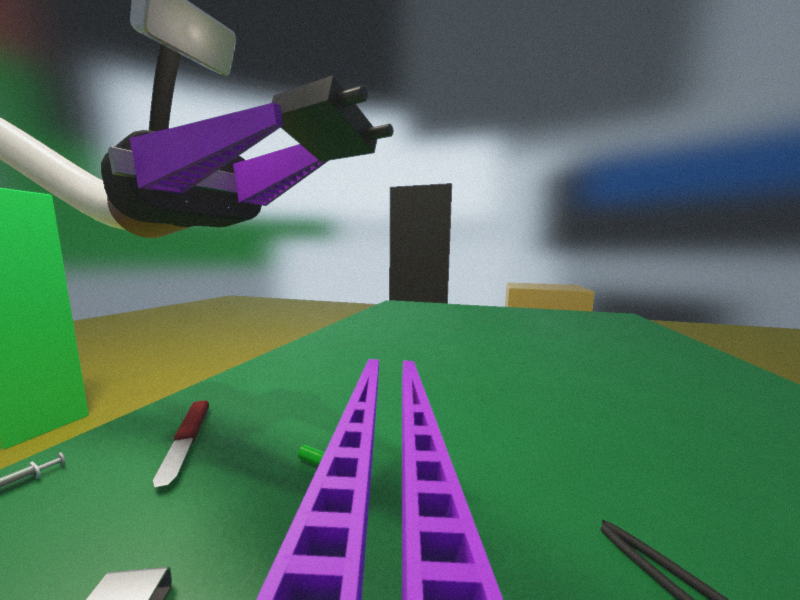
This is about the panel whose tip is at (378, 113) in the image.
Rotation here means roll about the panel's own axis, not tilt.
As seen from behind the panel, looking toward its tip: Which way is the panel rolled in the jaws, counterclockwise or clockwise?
Counterclockwise
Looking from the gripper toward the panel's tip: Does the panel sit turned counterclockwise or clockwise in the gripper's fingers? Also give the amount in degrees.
Counterclockwise, 18 degrees
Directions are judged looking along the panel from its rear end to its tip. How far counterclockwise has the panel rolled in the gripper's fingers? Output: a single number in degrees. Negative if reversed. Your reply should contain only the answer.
+18
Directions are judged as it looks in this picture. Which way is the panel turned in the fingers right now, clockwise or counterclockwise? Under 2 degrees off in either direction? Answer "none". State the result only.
Clockwise
